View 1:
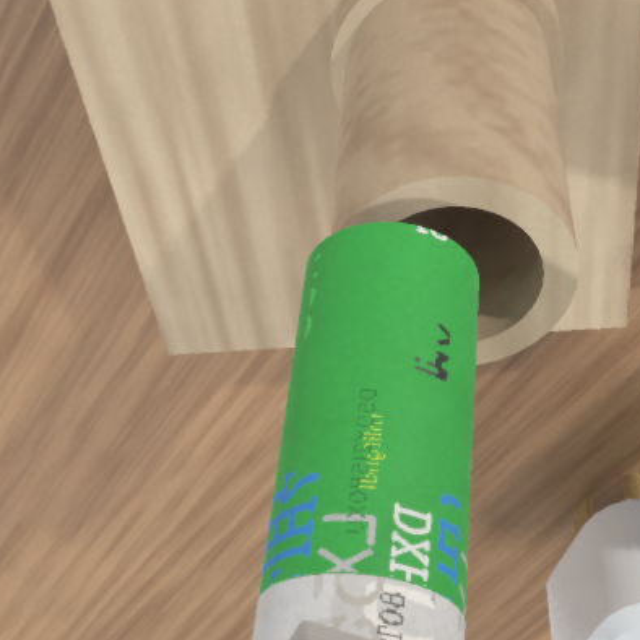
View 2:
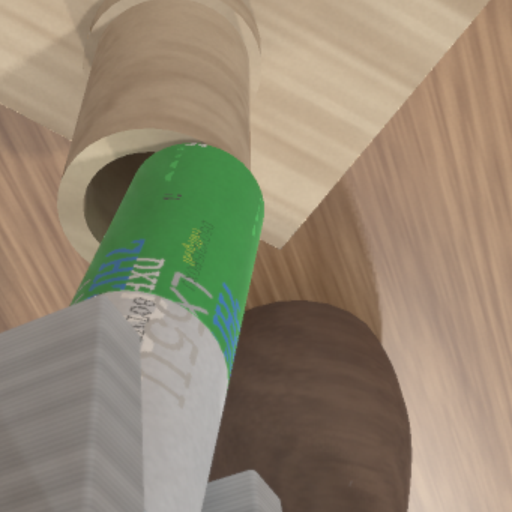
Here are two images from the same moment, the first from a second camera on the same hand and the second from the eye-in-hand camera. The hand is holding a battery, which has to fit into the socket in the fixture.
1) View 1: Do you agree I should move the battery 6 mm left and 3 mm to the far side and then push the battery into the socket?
Not yet. That move goes the wrong way. Swing the battery's back end 3° right and 11° to the near side, pivoting on its tip. Shift the battery 6 mm right and 3 mm to the far side. Then guide it straight in.
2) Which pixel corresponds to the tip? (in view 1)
(391, 277)
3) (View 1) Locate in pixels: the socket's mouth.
(452, 279)
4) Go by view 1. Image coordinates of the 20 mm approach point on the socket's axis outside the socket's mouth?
(456, 415)
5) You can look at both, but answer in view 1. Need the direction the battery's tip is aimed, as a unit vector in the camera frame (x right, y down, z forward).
[0.11, -0.84, 0.52]
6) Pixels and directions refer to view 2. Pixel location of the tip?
(196, 204)
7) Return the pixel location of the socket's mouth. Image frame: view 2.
(152, 211)
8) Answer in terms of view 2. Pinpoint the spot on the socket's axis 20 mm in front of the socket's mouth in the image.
(140, 306)
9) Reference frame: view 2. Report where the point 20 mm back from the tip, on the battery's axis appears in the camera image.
(169, 279)
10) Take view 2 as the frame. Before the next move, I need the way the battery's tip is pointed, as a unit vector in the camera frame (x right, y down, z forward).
[0.25, -0.35, 0.90]
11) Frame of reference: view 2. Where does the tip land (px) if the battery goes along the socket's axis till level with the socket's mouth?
(197, 191)
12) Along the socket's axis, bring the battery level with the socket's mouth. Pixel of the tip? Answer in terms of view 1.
(392, 259)
